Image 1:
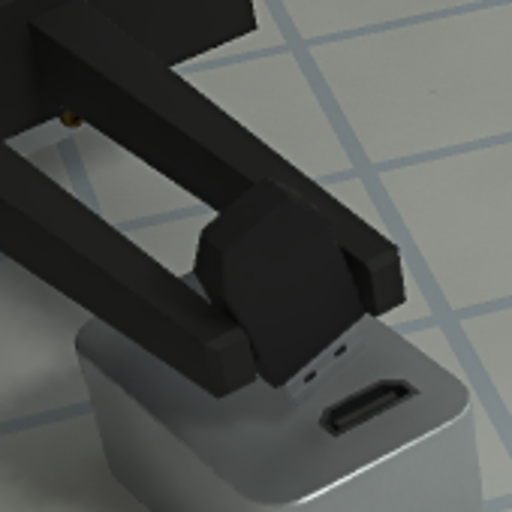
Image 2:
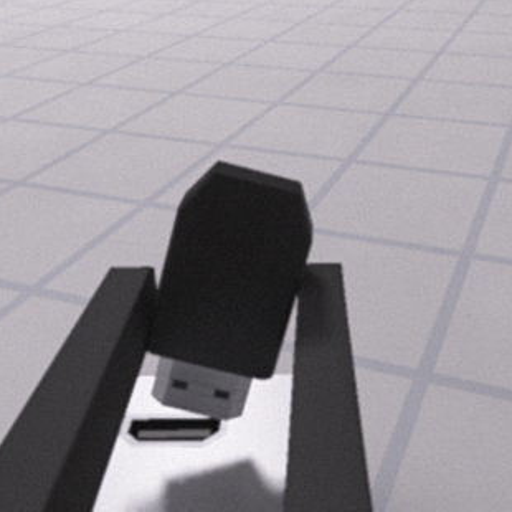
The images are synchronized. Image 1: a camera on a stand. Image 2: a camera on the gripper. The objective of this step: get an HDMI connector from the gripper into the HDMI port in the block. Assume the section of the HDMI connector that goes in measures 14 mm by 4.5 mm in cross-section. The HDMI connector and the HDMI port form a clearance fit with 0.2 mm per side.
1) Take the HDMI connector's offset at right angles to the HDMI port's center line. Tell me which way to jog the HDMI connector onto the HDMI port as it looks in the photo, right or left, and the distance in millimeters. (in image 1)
Right, 5 millimeters

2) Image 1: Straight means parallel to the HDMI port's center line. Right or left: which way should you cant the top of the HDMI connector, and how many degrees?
Right, 11 degrees

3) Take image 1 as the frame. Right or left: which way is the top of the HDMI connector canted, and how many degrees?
Left, 11 degrees

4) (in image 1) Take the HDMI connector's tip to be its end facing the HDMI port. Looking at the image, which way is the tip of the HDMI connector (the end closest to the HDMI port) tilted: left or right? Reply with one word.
right

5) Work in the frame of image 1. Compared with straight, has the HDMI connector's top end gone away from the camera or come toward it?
Toward

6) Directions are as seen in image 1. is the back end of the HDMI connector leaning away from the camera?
no
